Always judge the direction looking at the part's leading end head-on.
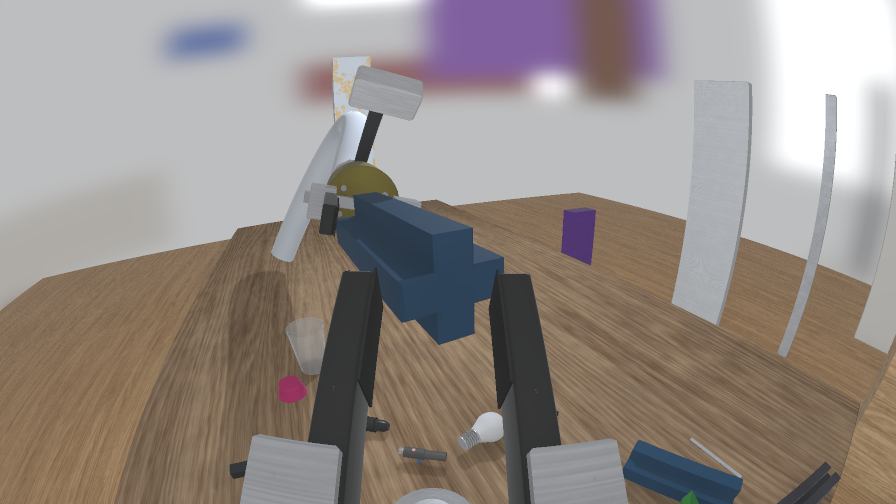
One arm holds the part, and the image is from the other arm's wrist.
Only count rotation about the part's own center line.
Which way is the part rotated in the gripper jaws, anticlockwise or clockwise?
anticlockwise
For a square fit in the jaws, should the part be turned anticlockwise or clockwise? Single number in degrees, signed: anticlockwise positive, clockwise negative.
-16
